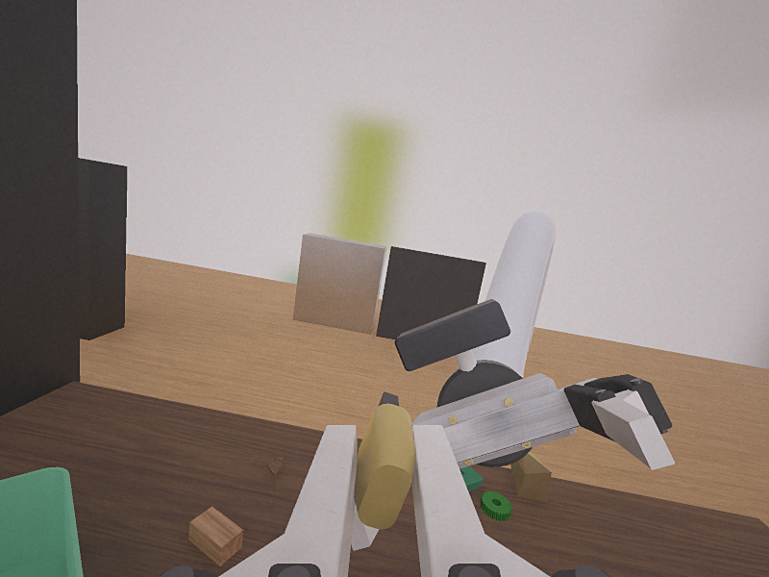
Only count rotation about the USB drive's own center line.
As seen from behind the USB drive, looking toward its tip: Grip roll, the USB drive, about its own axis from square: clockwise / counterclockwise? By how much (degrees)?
Clockwise, 20°
